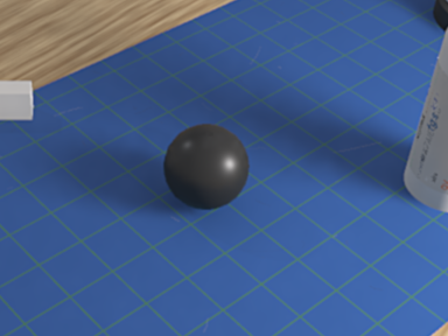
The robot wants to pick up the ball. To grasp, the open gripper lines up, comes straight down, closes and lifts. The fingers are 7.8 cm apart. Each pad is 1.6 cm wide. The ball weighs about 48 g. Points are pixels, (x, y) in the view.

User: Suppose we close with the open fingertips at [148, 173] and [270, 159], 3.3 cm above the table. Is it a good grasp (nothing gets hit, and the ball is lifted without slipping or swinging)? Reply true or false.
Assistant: true
